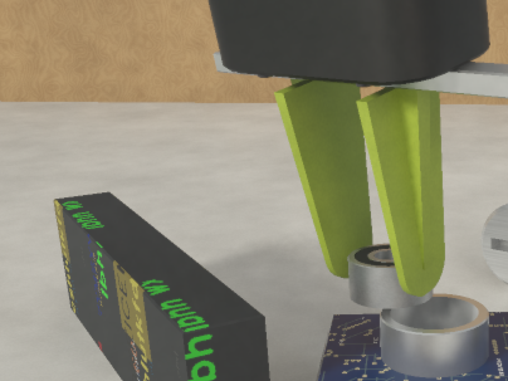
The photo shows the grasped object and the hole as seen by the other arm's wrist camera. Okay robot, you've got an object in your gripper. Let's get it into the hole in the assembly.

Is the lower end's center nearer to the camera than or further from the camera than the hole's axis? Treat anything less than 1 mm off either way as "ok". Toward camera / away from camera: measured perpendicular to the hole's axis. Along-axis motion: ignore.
Further
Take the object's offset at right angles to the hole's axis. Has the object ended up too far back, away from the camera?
Yes
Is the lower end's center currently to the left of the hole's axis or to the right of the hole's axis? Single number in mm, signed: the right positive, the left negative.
-12.7
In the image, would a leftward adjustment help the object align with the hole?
No
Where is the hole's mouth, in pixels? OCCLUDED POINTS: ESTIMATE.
(434,312)
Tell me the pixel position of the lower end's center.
(391,294)
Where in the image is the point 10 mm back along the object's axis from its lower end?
(390,262)
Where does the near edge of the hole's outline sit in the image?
(435,329)
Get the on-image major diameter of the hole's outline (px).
88
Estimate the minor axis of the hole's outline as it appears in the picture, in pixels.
33
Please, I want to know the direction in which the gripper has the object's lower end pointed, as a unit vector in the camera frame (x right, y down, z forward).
[0.00, 0.94, 0.33]
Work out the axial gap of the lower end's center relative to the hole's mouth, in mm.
1.7
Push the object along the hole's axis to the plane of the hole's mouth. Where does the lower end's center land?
(391,299)
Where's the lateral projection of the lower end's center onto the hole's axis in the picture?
(434,306)
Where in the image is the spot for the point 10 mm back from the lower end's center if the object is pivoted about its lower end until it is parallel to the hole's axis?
(390,262)
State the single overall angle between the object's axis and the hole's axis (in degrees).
1
